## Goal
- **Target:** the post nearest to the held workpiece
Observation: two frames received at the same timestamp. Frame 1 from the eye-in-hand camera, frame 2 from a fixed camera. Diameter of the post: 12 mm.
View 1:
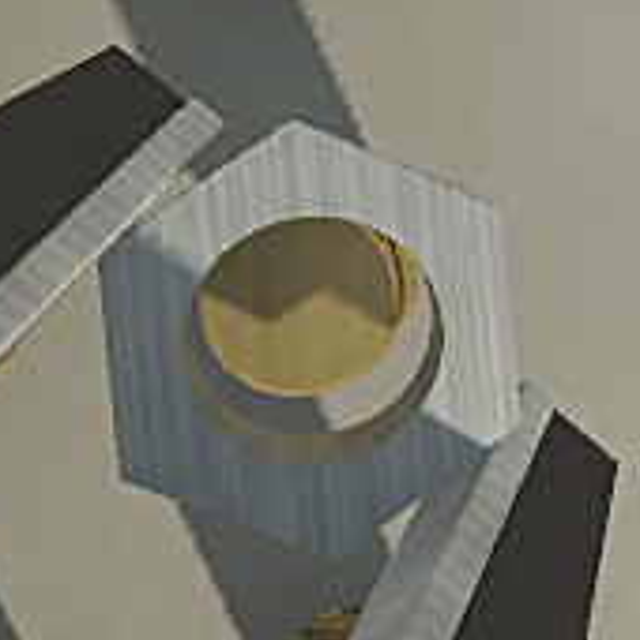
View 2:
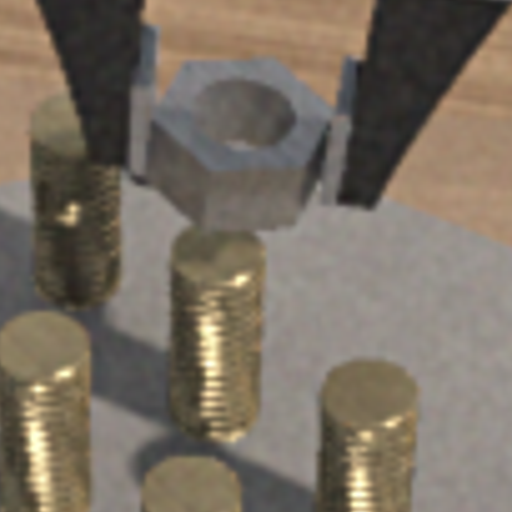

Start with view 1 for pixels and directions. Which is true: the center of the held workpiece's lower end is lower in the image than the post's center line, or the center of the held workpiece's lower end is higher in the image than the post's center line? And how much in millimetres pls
0 mm

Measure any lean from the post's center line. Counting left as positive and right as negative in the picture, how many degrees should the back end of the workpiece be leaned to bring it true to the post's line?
5°

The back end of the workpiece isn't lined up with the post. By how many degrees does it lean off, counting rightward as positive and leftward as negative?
+5°
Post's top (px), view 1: (299, 299)
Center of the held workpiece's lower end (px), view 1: (313, 320)
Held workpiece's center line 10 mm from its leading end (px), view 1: (315, 340)
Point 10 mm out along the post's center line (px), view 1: (283, 309)
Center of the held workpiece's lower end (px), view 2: (233, 177)
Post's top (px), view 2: (217, 250)
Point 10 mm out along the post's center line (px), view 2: (219, 191)
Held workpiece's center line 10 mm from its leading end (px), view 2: (243, 114)
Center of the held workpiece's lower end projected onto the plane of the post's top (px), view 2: (231, 247)
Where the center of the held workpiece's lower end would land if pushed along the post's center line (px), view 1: (329, 307)
